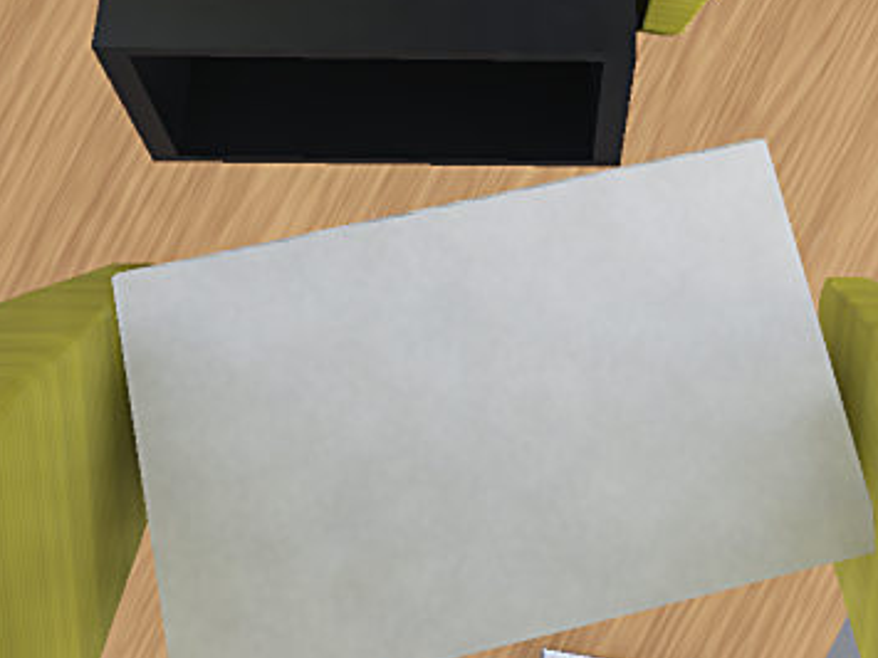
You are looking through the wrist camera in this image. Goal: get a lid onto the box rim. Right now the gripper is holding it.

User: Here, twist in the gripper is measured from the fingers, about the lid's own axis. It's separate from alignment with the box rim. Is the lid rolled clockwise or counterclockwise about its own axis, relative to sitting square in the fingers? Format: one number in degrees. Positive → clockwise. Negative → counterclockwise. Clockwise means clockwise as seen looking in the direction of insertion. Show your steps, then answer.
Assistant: Across its leading end, its midline runs from [150, 308] to [731, 183]
Square in the fingers, that would run from [152, 309] to [732, 181]
So it's rolled about 1° clockwise
Answer: 1
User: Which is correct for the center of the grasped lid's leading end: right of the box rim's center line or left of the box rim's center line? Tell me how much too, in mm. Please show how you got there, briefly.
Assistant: Leading end at [448, 244], box rim at [376, 111]
Gap along the axis ≈ 10.2 mm
Pushed straight on, it lands at [453, 117]
Its miss has a component of 76.7 px right
Scale that way ≈ 13.43 px/mm
Offset = 76.7 / 13.43 = 5.7 mm
Answer: right, 5.7 mm
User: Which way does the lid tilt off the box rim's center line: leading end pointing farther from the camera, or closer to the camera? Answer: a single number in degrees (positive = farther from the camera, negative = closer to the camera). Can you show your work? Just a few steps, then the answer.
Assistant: If it were straight, the lid would be seen about 68° from end-on
It's seen about 77° from end-on
Its rear end leans 77 - 68 = 9° farther from the camera, so its leading end points closer to the camera
Answer: -9
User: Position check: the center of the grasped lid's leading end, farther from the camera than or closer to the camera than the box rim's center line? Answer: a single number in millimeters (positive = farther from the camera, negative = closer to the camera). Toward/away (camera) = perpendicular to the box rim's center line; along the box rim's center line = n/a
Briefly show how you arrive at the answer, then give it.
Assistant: Leading end at [448, 244], box rim at [376, 111]
Gap along the axis ≈ 10.2 mm
Pushed straight on, it lands at [453, 117]
Its miss has a component of 1.2 px farther from the camera
Scale that way ≈ 6.13 px/mm
Offset = 1.2 / 6.13 = 0.2 mm
Answer: 0.2
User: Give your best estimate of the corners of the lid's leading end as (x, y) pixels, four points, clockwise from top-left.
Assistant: [111, 273], [764, 135], [704, 221], [182, 335]
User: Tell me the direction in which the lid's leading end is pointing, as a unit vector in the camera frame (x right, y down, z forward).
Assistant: [-0.23, -0.93, 0.28]
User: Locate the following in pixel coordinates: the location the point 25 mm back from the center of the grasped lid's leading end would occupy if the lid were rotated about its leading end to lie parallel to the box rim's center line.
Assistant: [434, 607]
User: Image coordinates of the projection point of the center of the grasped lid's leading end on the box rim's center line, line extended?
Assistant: [368, 239]
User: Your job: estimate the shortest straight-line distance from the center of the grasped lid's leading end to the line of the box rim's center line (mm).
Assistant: 5.7 mm
